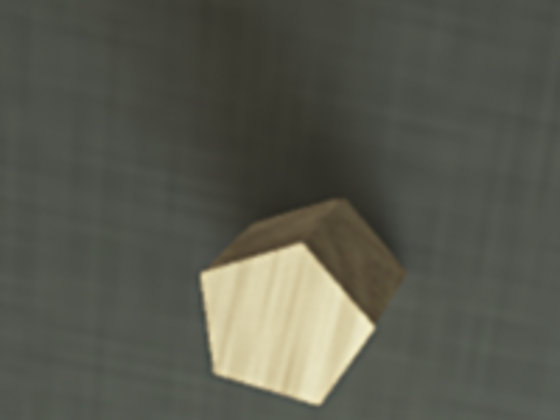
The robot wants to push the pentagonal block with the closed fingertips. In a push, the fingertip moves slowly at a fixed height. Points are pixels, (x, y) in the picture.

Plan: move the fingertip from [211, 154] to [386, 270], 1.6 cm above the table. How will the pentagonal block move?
It slides, and turns clockwise by about 35° (seen from above).
